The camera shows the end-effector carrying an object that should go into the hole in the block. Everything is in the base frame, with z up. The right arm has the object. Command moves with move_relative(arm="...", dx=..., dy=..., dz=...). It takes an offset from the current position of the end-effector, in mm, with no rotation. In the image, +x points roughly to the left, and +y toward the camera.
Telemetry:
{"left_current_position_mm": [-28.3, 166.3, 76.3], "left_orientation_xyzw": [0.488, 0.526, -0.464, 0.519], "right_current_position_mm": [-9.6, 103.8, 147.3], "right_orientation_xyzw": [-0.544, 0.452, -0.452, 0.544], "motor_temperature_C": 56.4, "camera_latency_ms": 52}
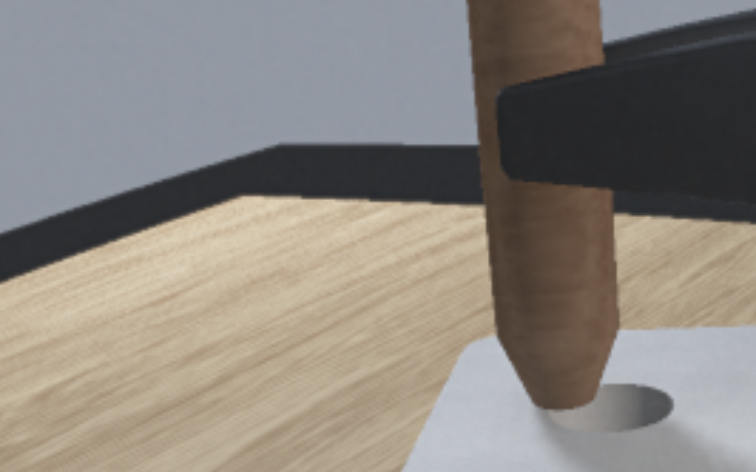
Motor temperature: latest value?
56.4 C
